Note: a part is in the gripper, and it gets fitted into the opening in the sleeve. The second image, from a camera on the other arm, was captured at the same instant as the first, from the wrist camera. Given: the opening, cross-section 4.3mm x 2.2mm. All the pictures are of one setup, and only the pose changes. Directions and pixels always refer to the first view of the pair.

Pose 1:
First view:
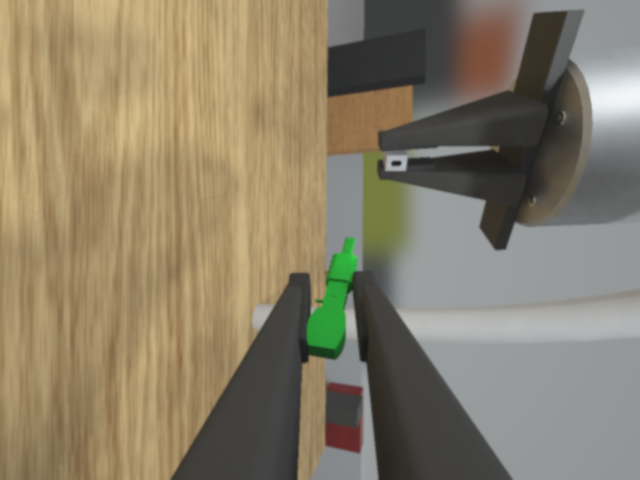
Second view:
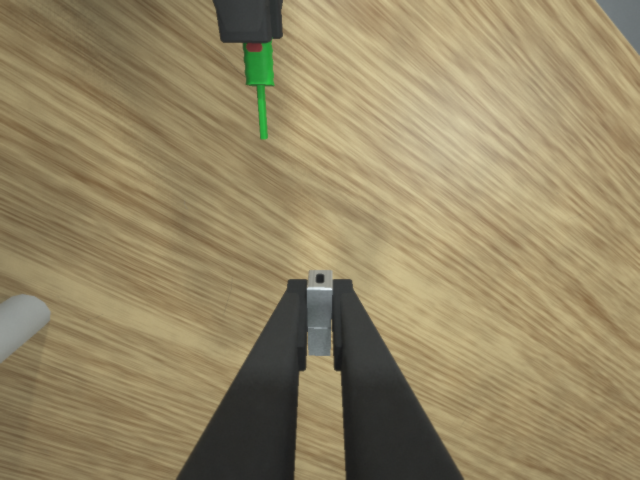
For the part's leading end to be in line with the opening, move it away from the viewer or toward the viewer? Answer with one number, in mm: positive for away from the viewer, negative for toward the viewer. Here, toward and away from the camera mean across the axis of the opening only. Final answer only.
-14
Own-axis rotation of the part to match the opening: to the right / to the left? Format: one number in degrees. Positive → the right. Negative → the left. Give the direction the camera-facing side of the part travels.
0
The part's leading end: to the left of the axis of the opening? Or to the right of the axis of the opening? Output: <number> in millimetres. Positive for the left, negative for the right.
21
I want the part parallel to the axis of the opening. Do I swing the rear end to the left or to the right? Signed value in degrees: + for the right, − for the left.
7
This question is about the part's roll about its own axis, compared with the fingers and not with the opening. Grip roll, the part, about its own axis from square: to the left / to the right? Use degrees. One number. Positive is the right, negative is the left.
0

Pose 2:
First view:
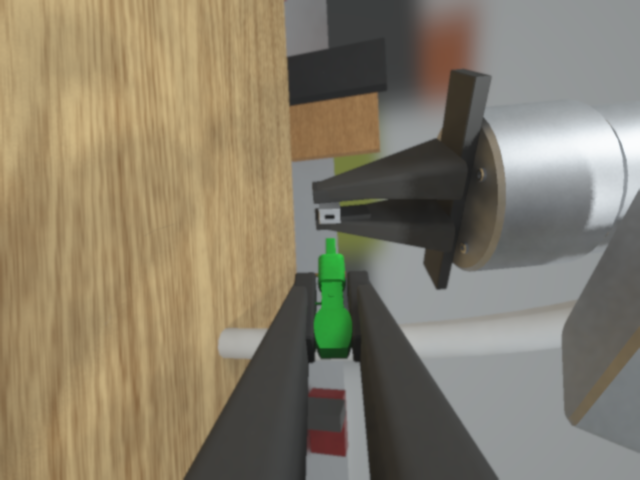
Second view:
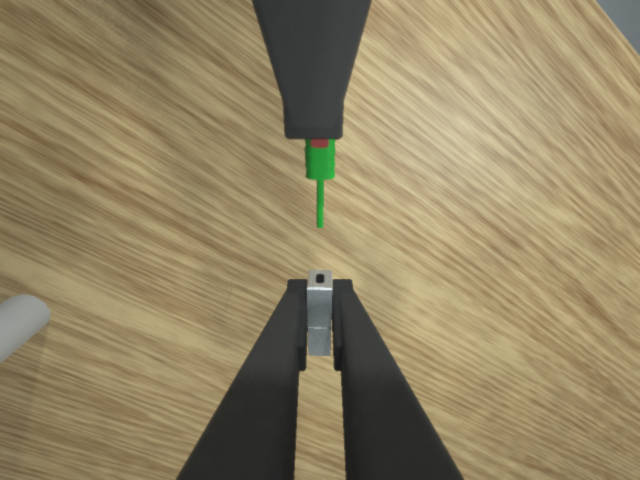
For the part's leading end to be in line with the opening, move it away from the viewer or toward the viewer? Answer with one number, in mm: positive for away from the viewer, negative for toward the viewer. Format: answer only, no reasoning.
0
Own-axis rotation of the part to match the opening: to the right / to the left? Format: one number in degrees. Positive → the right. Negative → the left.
0
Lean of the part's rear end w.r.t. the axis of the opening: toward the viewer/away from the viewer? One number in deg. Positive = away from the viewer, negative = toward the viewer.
0
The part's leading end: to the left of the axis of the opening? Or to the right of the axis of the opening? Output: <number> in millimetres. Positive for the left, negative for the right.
0
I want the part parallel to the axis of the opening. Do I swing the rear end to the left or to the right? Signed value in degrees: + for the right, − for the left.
0
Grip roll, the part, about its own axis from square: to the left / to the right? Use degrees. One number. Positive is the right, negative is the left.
0

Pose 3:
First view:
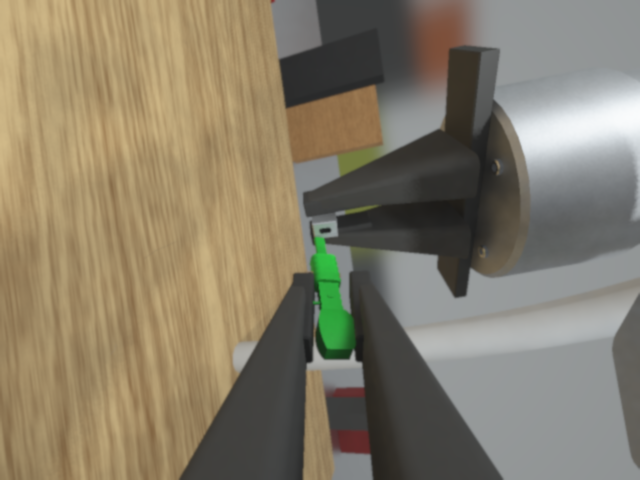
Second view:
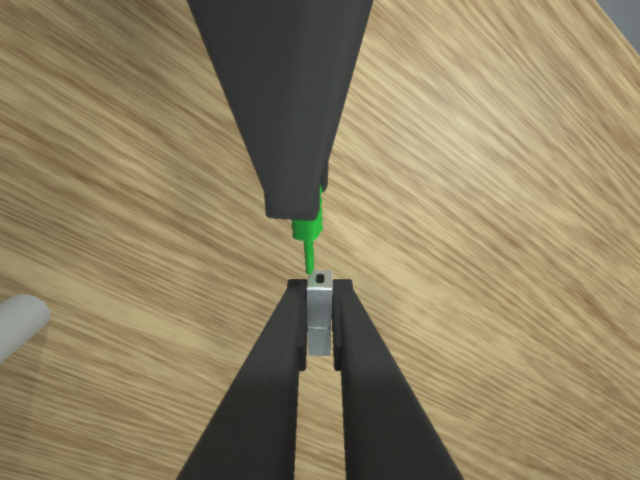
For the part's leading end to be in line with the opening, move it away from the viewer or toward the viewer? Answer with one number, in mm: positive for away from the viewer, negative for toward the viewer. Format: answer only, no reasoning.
-3
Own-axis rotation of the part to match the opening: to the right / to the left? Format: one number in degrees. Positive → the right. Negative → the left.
-18
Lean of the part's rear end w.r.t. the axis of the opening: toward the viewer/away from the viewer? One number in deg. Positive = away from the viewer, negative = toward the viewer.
1
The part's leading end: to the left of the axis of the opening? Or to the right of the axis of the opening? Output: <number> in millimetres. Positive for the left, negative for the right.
2
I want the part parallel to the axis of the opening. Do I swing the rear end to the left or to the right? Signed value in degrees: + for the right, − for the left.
-5
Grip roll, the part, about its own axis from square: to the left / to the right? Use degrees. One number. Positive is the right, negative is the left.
13

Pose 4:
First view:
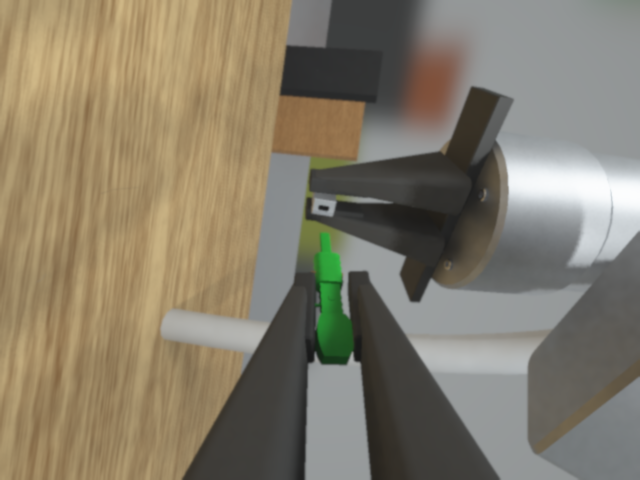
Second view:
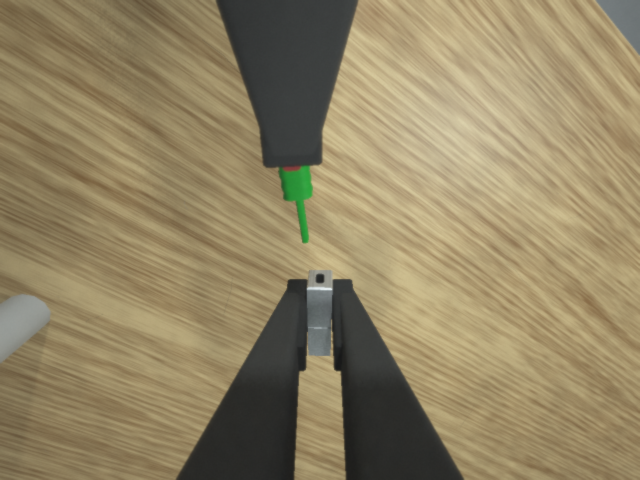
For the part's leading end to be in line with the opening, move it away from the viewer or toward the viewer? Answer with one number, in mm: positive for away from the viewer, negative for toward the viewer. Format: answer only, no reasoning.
-4
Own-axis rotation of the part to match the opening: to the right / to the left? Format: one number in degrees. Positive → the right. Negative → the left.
2
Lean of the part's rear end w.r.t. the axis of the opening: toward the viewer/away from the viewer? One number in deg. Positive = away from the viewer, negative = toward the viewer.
7
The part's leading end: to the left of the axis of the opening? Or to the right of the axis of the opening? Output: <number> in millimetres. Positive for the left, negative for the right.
0
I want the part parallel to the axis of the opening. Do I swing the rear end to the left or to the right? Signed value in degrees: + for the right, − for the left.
-3
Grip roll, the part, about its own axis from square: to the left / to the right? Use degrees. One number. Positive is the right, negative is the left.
11

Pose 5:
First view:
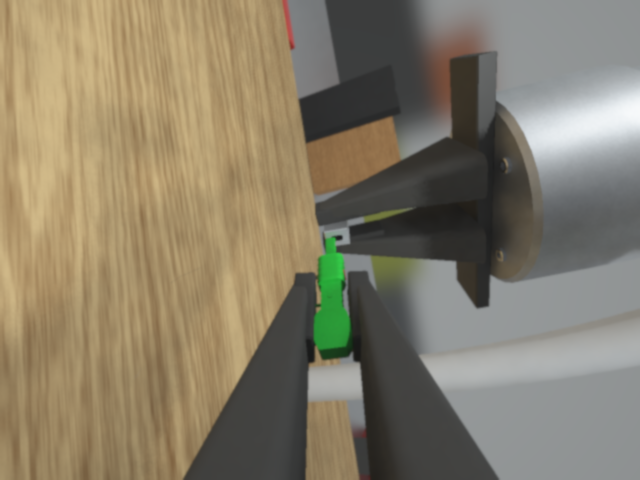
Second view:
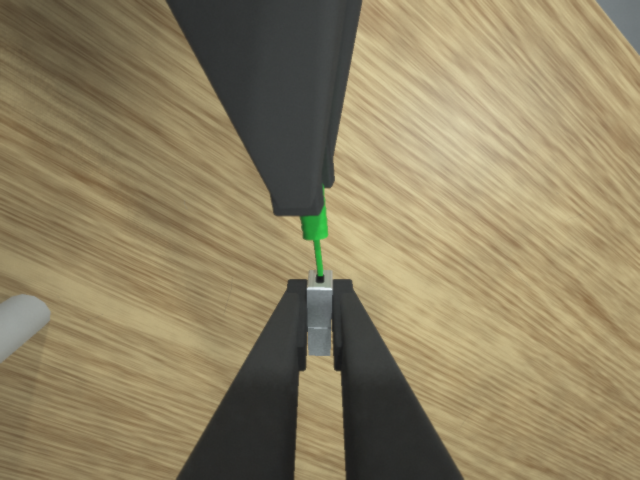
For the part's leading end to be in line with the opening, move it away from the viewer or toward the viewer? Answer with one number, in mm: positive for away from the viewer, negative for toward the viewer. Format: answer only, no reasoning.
0
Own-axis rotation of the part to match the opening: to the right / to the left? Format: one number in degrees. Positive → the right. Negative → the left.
1
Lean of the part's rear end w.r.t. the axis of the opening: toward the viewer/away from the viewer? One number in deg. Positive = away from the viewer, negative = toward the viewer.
6
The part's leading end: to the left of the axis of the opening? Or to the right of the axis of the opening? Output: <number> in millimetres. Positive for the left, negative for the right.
3
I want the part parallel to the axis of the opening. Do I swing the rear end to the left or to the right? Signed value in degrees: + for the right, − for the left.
-2
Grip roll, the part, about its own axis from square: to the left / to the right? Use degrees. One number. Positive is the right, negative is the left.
-10

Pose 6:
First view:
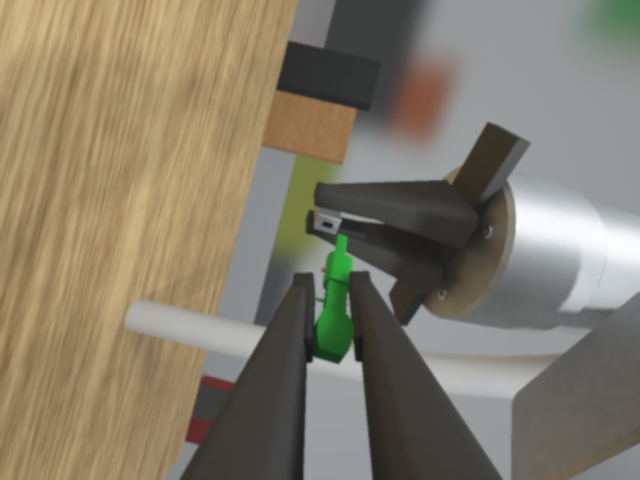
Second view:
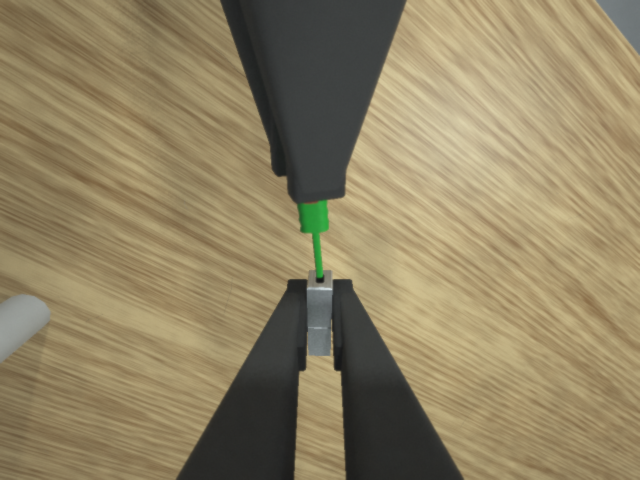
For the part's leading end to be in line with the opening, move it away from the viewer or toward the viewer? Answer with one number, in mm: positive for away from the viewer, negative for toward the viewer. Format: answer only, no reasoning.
-2
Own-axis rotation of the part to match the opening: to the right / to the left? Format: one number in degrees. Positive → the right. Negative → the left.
0
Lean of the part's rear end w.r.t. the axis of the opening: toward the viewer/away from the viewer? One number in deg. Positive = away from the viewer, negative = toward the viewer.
3
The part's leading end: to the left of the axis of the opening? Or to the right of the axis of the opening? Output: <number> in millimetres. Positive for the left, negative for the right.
-5
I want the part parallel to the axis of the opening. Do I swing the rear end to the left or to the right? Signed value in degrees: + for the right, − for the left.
6
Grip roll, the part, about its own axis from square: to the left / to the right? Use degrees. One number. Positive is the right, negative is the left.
21
